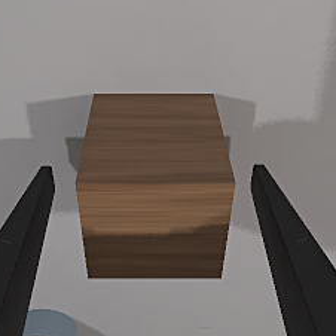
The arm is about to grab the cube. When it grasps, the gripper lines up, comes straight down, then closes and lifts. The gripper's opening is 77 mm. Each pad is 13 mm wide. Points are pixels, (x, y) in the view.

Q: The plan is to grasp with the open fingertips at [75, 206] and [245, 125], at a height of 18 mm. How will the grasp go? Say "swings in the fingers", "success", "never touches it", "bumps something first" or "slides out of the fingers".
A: success
